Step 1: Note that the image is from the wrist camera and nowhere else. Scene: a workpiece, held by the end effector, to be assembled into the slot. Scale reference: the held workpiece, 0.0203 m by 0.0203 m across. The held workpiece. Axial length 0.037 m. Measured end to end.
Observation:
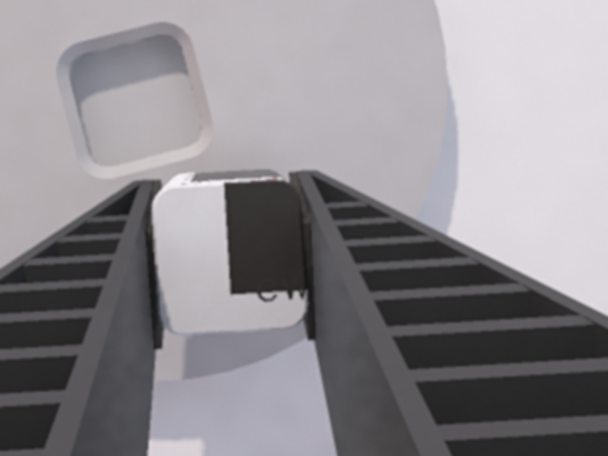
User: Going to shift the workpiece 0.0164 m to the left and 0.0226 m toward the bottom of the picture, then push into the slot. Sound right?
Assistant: No. That move goes the wrong way. Tilt the workpiece's tail end 2° to the right, pivoting on its tip. Twist it 11° anticlockwise, as seen from its tail end. Shift the workpiece 0.0164 m to the left and 0.0226 m toward the top of the picture. Then guide it straight in.
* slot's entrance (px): (134, 100)
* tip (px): (228, 230)
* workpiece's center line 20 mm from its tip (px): (229, 243)
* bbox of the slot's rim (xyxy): [62, 28, 206, 172]
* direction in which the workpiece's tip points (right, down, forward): [0.00, 0.04, 1.00]
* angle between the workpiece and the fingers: 14°
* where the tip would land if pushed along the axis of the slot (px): (226, 226)
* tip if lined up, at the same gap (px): (132, 98)
